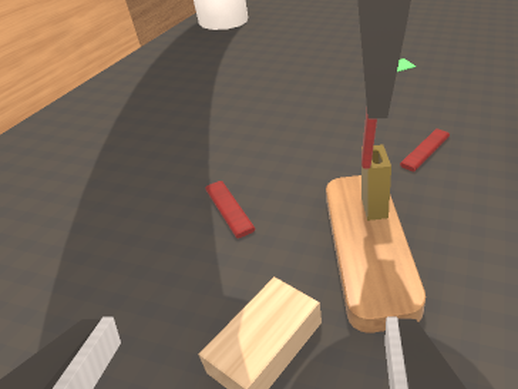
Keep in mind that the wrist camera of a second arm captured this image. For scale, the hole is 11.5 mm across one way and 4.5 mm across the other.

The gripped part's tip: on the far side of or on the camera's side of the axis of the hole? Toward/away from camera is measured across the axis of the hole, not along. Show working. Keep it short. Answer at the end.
Tip at x=366, y=161, hole at x=375, y=156
Gap along the axis ≈ 2.2 mm
Pushed straight in, it lands at x=365, y=165
Its miss has a component of 9.1 px towards the camera
Scale that way ≈ 1.24 px/mm
Offset = 9.1 / 1.24 = 7.3 mm
Answer: Camera's side
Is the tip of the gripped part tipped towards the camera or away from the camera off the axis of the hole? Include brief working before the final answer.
Tip at x=366, y=161
20 mm back along its center line: x=370, y=128
If it were straight, that would be at x=366, y=124
The difference has a component of 2.9 px towards the camera
At about 1.22 px/mm, that's 2.9 / 1.22 = 2.4 mm
Its tail end leans asin(2.4 / 20) = 7° that way, so its tip points away from the camera
Answer: Away
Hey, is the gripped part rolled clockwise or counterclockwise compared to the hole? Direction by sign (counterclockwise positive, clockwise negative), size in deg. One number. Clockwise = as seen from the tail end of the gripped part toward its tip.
-9
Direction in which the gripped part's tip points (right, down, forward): [-0.05, 0.68, 0.73]
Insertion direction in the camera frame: [0.02, 0.77, 0.64]
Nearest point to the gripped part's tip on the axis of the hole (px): x=376, y=152
